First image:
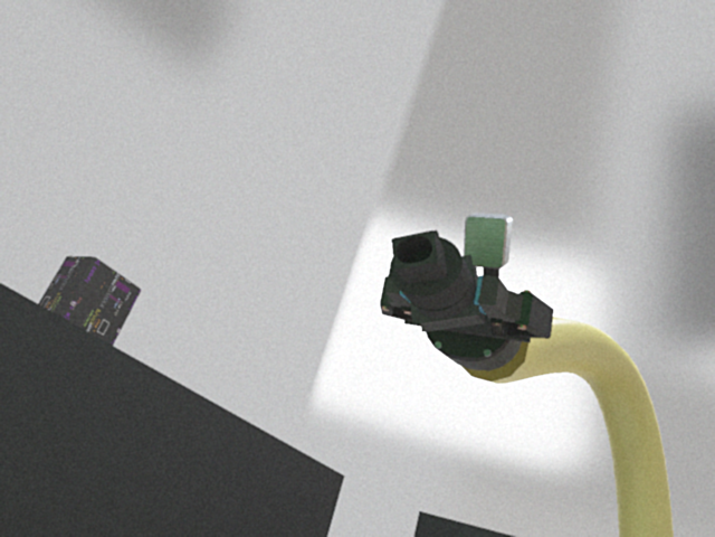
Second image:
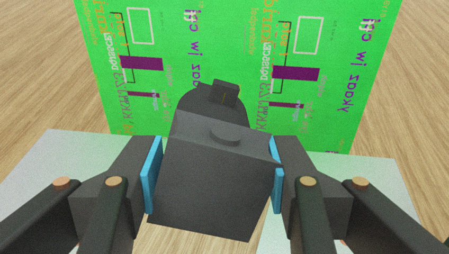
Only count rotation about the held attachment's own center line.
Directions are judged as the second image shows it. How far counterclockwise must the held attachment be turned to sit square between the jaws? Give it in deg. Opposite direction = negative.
+17.0
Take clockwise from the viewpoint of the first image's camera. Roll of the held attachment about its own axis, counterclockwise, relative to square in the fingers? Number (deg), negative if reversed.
+17.0
